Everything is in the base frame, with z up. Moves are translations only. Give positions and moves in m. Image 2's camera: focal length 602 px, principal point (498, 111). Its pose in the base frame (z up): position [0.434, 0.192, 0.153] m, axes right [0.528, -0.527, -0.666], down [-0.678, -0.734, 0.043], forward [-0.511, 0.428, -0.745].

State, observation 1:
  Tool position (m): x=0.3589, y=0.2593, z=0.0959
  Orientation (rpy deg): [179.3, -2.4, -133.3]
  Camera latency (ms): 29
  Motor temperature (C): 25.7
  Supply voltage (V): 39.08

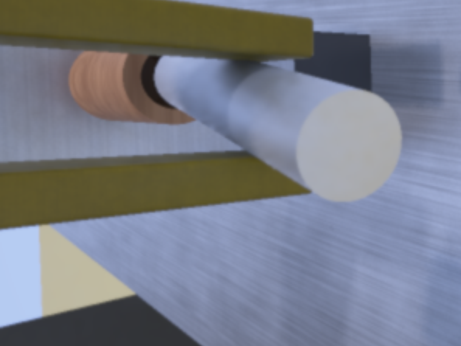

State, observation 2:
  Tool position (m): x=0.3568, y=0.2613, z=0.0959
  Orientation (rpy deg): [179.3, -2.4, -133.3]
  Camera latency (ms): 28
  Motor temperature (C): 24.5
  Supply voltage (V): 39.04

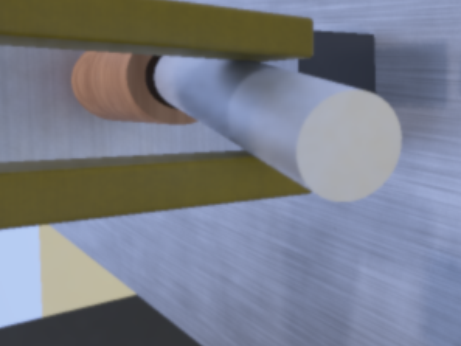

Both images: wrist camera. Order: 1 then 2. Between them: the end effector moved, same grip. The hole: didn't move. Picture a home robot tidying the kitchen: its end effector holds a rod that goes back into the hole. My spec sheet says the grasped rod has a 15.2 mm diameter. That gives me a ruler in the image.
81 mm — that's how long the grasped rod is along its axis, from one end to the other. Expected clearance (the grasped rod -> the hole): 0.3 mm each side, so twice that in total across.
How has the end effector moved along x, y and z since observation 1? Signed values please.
x=-0.0021, y=0.0020, z=0.0000
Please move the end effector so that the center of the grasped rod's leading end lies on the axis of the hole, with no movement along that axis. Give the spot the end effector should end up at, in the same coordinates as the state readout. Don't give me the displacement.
x=0.3569, y=0.2614, z=0.0952
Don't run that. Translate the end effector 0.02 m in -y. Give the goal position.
x=0.3568, y=0.2413, z=0.0959
